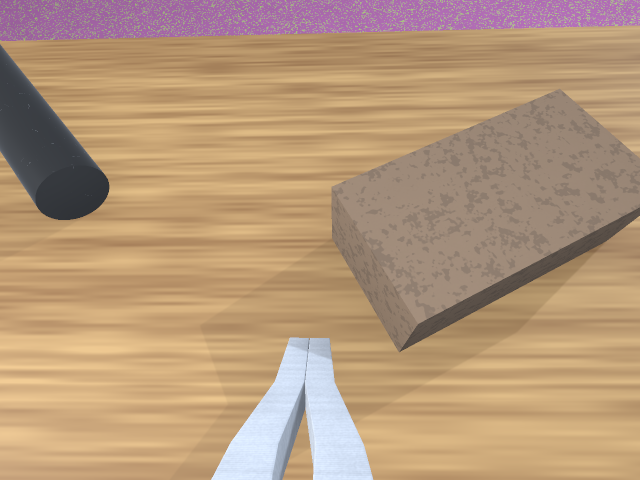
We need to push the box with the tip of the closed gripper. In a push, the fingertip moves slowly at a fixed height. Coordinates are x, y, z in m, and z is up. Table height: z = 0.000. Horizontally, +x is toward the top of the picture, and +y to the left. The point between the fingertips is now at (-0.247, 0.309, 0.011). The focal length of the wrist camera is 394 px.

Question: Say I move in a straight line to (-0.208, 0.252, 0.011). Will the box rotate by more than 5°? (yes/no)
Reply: no
